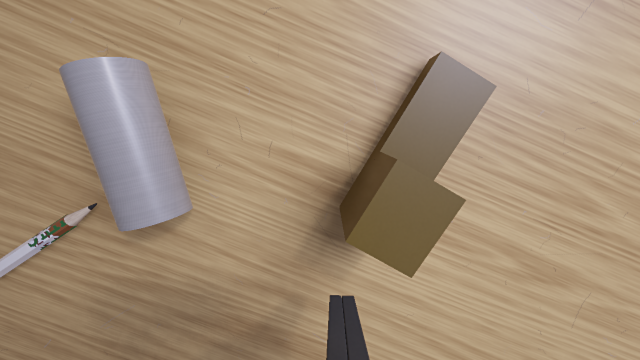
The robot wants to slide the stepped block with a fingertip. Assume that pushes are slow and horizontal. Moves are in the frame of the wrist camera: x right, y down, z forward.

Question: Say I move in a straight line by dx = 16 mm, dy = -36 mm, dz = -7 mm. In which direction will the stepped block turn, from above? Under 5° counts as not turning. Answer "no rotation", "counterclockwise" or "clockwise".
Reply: no rotation
